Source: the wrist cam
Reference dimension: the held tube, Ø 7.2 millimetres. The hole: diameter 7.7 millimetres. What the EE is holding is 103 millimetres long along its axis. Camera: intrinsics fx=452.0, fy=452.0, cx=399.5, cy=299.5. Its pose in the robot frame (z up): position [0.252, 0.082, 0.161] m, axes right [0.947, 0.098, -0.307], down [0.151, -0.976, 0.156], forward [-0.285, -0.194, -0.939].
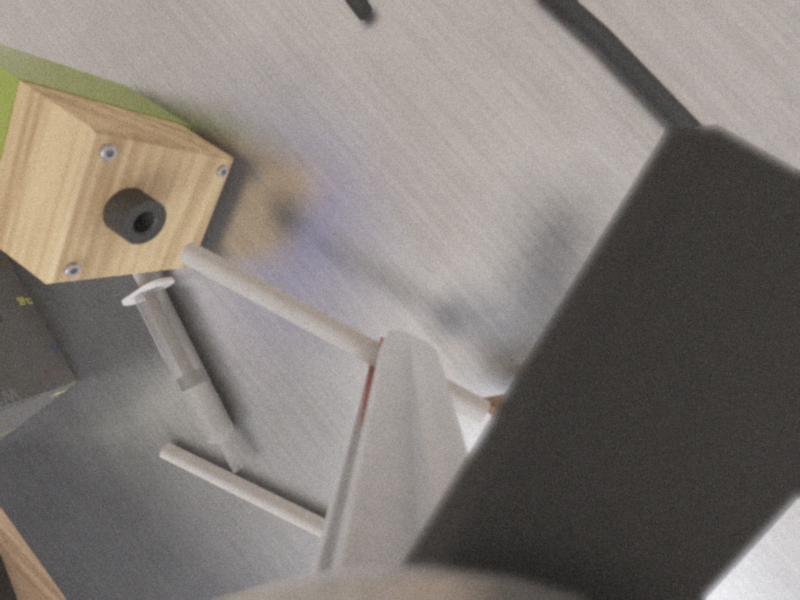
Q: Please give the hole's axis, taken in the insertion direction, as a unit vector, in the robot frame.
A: [-0.91, 0.40, 0.00]

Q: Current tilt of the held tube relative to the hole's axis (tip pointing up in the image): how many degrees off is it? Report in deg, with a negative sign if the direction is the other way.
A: -6

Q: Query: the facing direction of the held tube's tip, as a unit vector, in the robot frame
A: [-0.93, 0.35, 0.12]

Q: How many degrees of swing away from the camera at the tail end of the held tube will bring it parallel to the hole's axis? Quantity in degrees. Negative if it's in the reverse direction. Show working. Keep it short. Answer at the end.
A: If it were straight, the held tube would be seen about 56° from end-on
It's seen about 61° from end-on
Its tail end leans 61 - 56 = 5° farther from the camera, so its tip points closer to the camera
=> -5

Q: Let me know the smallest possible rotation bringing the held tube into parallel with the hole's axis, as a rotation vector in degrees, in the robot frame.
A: [-3, -6, -3]
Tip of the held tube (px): (187, 252)
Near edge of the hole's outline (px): (138, 217)
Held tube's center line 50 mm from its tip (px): (327, 327)
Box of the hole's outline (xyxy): [134, 212, 156, 233]
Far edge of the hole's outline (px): (152, 227)
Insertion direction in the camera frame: [-0.83, -0.53, 0.18]
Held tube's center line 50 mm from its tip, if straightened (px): (315, 340)
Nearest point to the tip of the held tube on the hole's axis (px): (188, 252)
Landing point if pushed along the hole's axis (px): (145, 223)
